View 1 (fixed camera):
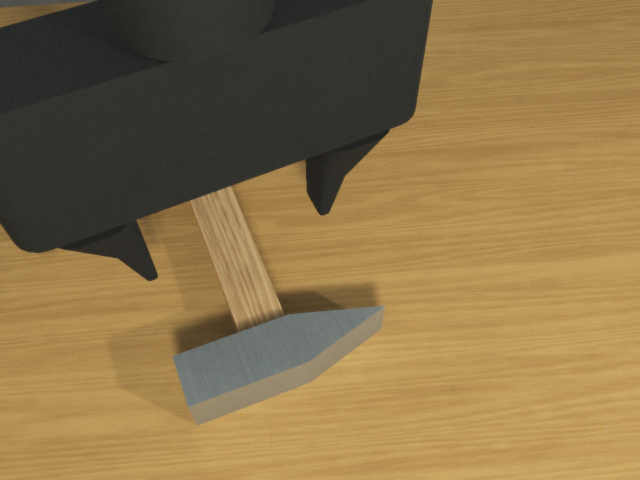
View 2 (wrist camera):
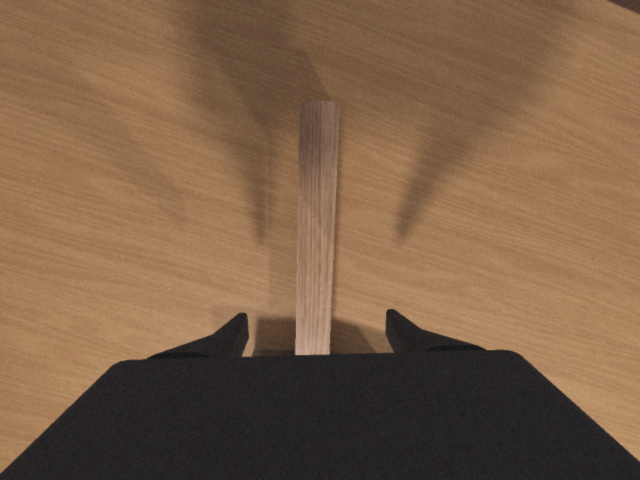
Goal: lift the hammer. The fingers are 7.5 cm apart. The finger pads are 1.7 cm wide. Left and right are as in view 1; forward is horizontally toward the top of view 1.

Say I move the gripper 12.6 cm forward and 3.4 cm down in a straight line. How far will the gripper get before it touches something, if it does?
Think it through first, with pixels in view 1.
Path of the gripper's tip: (235, 232) to (256, 84)
Height above the table: 3.8 cm to 0.3 cm
After 7.6 cm, a finger hits the hammer at (172, 152).
Answer: About 7.6 cm
